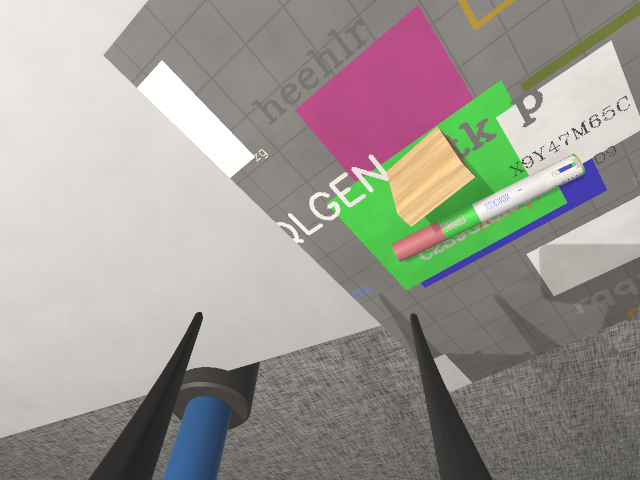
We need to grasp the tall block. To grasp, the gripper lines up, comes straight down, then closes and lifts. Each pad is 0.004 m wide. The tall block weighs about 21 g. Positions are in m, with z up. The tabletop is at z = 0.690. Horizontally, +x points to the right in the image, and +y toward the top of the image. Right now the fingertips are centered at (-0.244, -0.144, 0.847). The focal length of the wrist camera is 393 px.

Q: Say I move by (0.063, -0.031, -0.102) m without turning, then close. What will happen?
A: The fingers miss it, and close on air.
